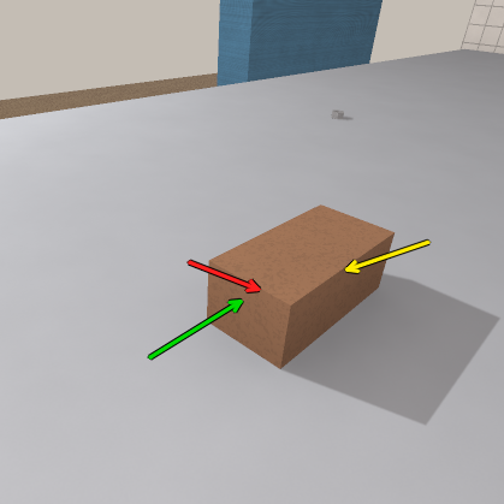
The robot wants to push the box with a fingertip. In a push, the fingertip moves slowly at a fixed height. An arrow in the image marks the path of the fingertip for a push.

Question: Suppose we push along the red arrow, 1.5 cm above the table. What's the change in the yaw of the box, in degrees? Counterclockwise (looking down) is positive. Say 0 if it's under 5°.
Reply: 28
